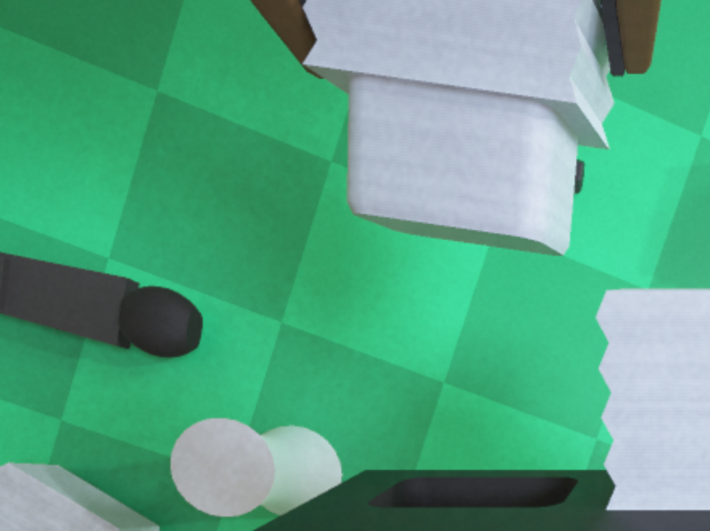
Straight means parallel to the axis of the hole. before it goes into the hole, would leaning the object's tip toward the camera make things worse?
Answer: yes
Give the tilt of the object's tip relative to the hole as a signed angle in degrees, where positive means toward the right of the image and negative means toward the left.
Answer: -9.5°
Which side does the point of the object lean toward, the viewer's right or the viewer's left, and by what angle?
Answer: The viewer's left, 9.5°
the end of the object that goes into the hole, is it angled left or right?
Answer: left
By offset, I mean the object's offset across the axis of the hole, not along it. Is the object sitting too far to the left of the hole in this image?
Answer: No
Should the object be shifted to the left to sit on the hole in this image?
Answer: Yes
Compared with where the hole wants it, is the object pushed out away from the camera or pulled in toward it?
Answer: Pushed out
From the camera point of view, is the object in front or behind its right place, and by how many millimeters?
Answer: Behind, 6.3 mm
